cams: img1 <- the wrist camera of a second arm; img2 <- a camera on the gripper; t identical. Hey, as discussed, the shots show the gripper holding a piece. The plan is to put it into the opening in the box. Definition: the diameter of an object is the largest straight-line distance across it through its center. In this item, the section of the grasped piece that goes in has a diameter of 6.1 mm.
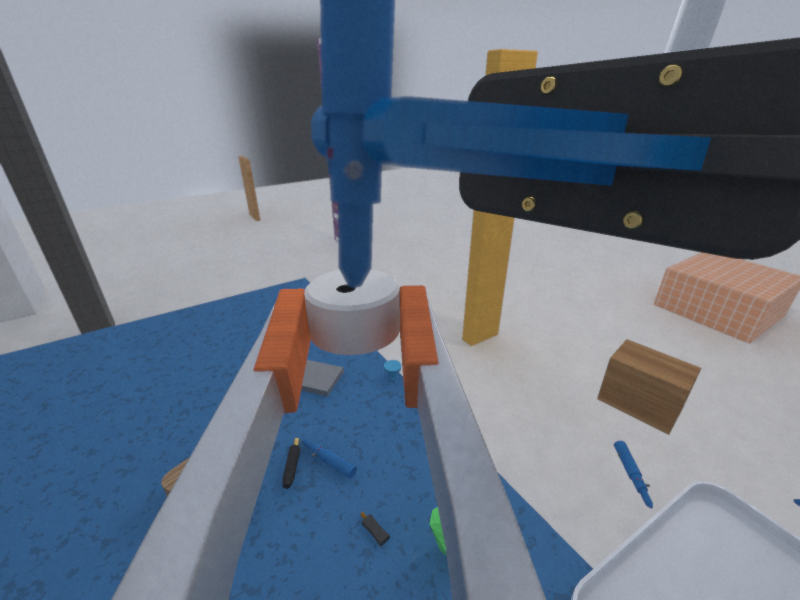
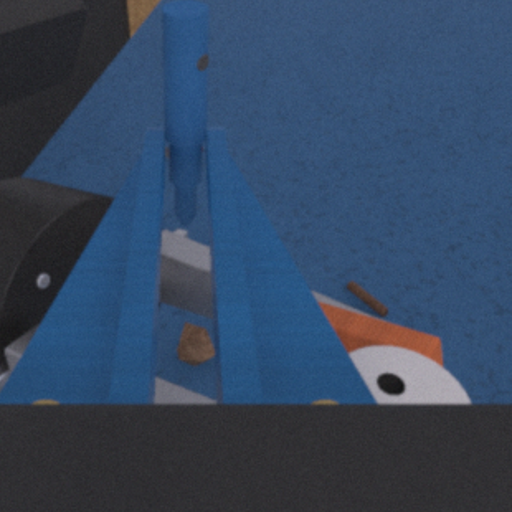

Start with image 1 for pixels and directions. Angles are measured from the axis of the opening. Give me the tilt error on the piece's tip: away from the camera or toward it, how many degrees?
Toward the camera, 5.0°
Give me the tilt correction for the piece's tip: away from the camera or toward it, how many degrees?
Away from the camera, 5.0°
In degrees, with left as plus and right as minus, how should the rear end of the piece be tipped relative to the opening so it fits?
+4.2°
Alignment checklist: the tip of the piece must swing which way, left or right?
right
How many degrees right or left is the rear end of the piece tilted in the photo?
4.2° right.
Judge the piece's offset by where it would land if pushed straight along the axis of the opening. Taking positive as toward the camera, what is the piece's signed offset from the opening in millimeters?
+58.7 mm
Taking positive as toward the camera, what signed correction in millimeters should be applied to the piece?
-58.7 mm
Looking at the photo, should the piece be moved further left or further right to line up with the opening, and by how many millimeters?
Further left, 2.2 mm
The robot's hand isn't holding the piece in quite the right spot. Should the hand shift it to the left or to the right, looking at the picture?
It should shift it to the left.
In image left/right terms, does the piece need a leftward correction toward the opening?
Yes
